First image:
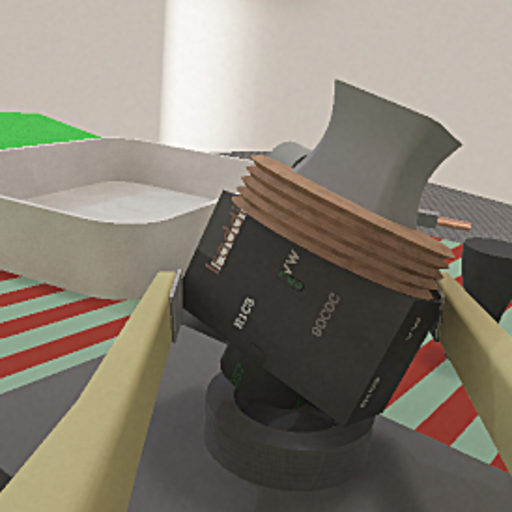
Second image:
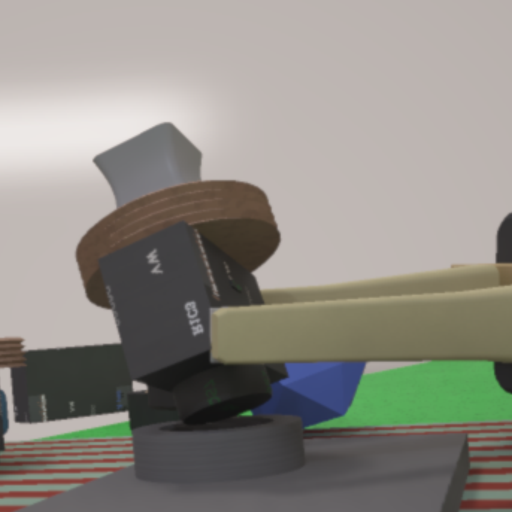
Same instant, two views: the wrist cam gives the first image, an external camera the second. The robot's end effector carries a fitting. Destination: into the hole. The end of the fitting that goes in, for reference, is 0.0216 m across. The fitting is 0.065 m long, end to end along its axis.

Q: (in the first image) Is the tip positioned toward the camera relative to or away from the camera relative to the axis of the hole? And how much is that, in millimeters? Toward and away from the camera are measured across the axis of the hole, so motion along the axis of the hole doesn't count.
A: 1.1 mm toward

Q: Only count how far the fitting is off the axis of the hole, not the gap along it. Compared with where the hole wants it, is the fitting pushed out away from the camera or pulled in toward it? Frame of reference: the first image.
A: Pulled in

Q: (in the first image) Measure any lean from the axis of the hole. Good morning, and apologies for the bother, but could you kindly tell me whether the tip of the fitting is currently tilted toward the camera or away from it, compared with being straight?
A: Toward

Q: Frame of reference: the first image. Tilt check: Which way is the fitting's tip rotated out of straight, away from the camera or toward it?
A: The tip is rotated 8° toward the camera.

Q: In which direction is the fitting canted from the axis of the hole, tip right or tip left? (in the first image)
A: Left

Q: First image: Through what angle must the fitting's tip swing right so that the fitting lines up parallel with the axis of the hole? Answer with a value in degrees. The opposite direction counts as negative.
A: 19

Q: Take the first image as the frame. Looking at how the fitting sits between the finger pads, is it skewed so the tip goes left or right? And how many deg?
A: 25 degrees left
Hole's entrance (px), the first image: (290, 399)
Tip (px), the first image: (261, 383)
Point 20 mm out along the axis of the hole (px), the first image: (302, 320)
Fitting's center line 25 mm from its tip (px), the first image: (310, 286)
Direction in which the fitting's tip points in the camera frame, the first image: [-0.43, 0.87, 0.24]
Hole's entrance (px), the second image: (215, 424)
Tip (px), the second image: (227, 409)
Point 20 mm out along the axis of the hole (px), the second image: (208, 337)
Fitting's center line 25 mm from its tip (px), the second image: (195, 307)
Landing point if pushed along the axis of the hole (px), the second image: (229, 426)
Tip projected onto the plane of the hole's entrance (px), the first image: (259, 397)
